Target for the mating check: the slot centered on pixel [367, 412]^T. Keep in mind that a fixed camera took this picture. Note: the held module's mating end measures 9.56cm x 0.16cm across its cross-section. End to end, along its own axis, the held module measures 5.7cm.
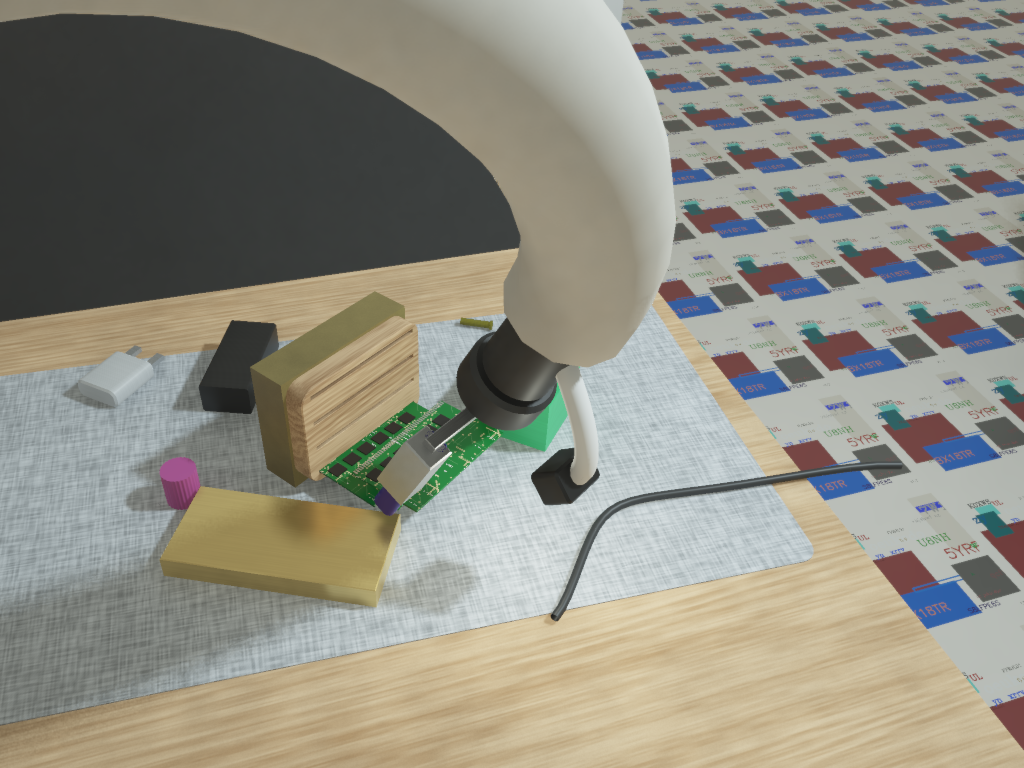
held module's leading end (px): (398, 435)
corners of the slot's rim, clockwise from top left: (317, 446), (412, 378), (412, 381), (318, 449)
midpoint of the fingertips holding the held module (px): (438, 461)
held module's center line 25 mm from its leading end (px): (425, 450)
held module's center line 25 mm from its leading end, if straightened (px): (424, 451)
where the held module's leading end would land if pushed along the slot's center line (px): (371, 419)
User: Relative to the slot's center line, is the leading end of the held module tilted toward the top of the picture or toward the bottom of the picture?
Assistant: down
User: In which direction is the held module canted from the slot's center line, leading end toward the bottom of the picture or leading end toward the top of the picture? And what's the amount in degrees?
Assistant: 2 deg down
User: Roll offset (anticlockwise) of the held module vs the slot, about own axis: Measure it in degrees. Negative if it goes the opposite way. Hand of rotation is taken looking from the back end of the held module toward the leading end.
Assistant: -1
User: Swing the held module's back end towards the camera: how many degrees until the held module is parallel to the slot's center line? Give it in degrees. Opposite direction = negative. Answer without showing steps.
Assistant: 1
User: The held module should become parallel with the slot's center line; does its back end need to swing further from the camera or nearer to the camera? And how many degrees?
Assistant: 1 deg nearer
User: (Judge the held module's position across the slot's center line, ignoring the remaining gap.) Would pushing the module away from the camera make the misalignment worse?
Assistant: Yes
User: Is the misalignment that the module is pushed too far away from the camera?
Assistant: Yes
